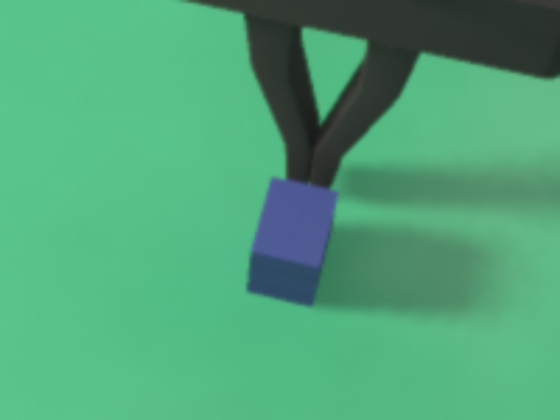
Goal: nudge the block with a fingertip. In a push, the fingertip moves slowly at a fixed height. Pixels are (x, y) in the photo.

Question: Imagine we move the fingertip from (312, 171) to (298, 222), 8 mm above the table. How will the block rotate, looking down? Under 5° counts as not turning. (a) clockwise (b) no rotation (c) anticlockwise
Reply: b
